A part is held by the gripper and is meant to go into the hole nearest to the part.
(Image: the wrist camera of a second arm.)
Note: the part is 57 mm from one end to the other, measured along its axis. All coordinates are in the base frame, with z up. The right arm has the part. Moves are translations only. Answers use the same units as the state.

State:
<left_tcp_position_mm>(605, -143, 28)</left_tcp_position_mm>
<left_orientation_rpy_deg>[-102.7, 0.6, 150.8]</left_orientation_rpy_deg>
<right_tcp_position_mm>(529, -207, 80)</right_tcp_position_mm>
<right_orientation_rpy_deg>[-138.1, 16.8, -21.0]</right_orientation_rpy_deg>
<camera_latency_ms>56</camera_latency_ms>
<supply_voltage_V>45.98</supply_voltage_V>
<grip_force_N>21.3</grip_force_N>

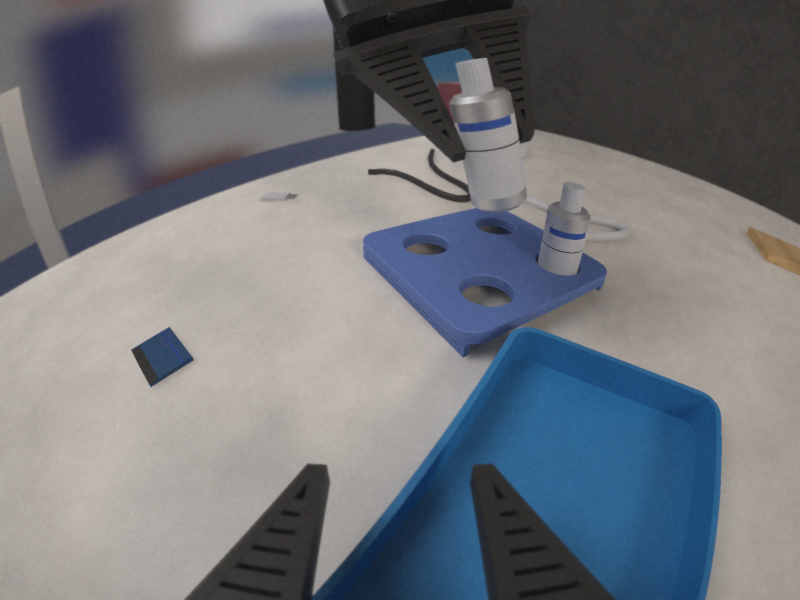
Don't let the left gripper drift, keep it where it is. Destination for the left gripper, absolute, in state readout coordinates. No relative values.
(605, -143, 28)
